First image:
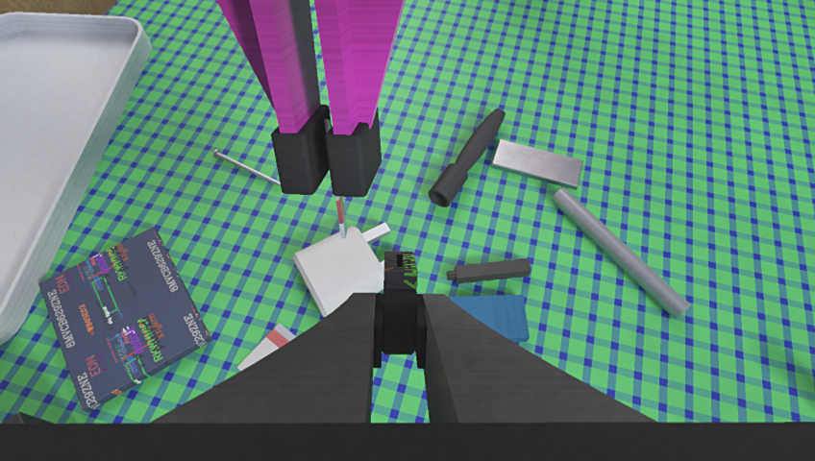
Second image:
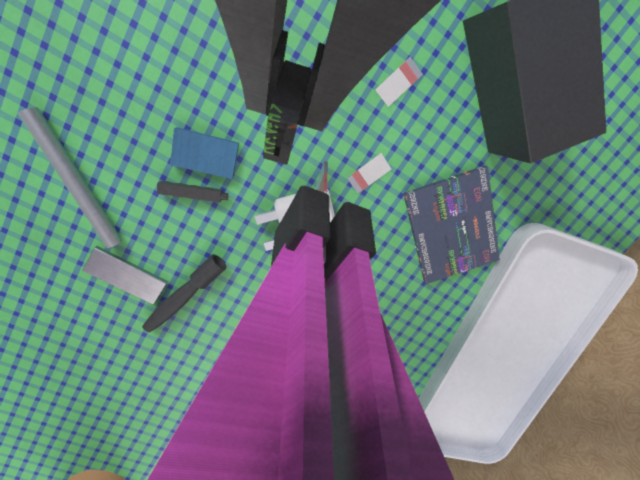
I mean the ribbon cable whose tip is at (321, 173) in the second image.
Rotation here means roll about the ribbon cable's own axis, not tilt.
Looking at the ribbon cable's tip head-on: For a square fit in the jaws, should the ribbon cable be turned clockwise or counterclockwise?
counterclockwise
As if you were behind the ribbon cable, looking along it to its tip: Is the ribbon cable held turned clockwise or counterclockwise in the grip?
counterclockwise
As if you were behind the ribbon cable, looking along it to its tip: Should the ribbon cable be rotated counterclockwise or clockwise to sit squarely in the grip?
clockwise
